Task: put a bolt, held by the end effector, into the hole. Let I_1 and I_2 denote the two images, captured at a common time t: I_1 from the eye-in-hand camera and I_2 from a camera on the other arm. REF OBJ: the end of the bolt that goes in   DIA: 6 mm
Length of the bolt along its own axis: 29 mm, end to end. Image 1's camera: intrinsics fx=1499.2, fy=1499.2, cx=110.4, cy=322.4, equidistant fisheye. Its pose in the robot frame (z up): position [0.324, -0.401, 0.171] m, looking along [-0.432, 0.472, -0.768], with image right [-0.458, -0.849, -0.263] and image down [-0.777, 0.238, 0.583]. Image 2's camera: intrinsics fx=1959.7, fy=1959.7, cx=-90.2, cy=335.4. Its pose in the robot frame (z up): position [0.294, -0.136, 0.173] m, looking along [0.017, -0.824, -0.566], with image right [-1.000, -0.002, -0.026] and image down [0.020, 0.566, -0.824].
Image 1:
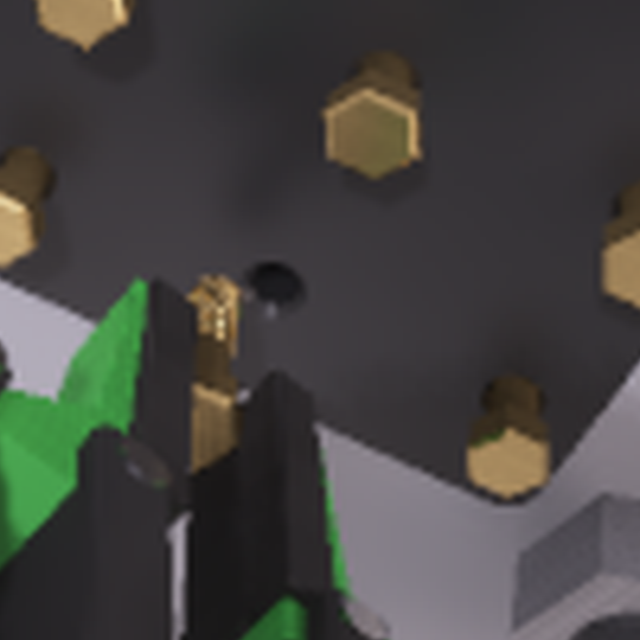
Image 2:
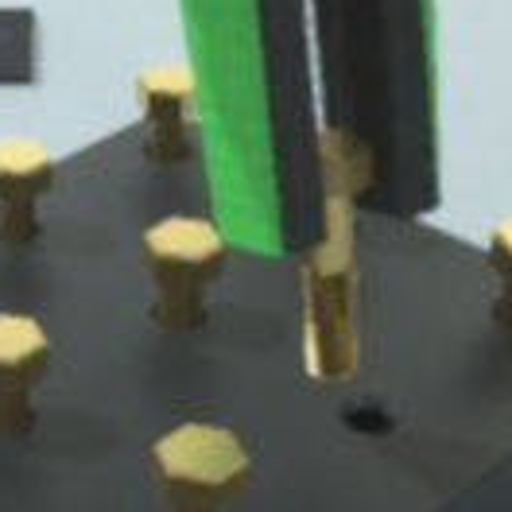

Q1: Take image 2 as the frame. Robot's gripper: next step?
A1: Tilt the bolt's rear end 8° right and 9° toward the camera, pivoting on its tip. Move the bolt 5.1 mm right and 4.3 mm away from the camera. Then push it straight in.
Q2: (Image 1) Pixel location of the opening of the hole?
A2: (273, 289)
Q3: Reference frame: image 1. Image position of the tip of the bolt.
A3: (215, 298)
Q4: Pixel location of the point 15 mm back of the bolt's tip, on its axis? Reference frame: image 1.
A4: (203, 360)
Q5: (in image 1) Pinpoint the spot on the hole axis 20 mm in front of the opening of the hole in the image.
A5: (241, 391)
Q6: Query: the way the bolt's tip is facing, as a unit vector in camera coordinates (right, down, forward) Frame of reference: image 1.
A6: [0.15, -0.45, 0.88]
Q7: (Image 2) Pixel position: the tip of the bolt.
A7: (333, 371)
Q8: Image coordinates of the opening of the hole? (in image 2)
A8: (370, 415)
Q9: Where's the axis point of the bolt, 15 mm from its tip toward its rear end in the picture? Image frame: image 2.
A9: (328, 257)
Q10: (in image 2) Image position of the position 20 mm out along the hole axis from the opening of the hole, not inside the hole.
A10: (388, 281)
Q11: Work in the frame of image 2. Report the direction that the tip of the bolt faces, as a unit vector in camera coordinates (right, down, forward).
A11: [0.12, 0.91, 0.40]
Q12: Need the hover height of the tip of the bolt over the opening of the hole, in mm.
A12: 8.9 mm
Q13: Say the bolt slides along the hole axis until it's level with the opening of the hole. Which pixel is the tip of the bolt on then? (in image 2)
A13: (326, 430)
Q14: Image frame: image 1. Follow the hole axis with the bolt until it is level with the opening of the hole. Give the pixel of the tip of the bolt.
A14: (231, 255)
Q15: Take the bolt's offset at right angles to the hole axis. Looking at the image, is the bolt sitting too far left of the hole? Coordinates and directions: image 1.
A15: Yes
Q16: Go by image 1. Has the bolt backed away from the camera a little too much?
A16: No
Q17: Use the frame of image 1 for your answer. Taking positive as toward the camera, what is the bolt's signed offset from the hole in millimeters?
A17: +2.7 mm
